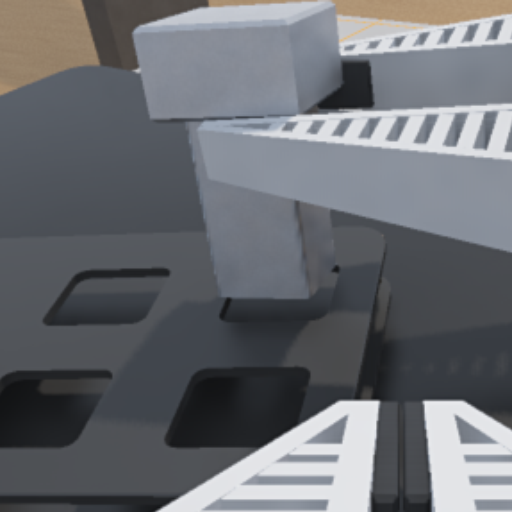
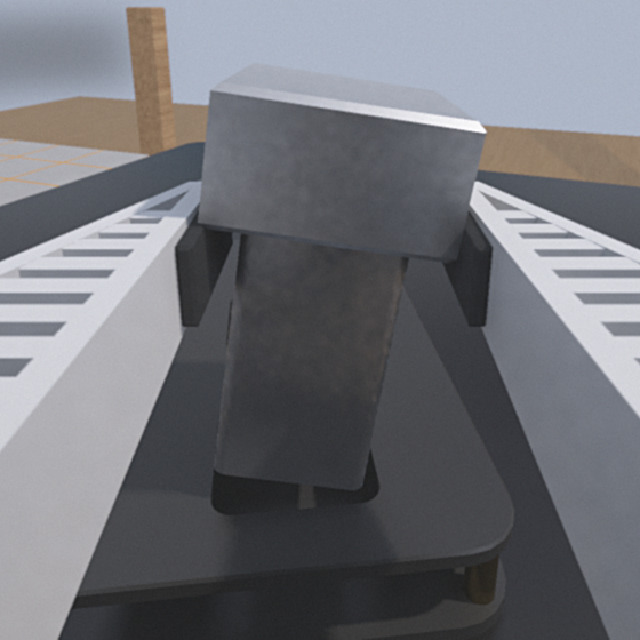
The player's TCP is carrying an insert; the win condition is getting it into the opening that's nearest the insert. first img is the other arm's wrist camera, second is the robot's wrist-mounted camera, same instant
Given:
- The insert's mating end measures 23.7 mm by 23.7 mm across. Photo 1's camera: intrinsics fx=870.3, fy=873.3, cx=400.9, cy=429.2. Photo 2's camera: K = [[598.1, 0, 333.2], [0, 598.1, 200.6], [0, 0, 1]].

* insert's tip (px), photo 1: [278, 279]
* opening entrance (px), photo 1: [281, 291]
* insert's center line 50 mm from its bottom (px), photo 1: [246, 62]
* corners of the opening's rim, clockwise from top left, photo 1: [240, 265], [341, 262], [326, 320], [215, 322]
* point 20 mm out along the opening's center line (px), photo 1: [266, 217]
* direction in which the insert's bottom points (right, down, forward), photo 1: [0.07, 0.85, 0.52]
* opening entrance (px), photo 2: [293, 447]
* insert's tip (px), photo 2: [292, 431]
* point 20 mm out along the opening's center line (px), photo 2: [290, 348]
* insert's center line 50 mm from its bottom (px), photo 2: [337, 153]
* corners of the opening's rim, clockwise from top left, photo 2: [219, 404], [357, 394], [383, 501], [208, 517]
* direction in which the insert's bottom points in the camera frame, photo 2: [-0.15, 0.94, 0.29]
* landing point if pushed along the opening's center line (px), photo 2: [293, 447]
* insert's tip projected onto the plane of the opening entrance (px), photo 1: [281, 291]

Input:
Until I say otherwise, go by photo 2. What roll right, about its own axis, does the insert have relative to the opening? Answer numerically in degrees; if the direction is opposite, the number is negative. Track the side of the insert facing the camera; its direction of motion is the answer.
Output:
-7

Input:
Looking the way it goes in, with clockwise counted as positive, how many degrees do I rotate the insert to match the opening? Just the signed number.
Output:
-7

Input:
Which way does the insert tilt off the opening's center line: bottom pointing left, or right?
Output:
left

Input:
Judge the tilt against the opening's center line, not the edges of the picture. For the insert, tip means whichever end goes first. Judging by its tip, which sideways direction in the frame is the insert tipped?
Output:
Left
